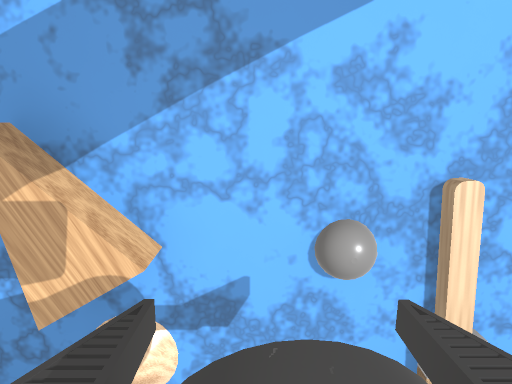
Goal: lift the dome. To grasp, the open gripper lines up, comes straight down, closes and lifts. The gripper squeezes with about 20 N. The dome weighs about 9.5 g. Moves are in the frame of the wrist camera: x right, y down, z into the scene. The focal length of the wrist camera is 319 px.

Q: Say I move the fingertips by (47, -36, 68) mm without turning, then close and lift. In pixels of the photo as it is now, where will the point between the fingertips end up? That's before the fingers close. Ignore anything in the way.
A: (349, 209)

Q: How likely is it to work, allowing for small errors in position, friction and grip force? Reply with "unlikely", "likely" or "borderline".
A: unlikely

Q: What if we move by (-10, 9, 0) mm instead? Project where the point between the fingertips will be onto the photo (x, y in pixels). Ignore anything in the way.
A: (251, 339)

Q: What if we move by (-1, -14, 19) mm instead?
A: (272, 266)
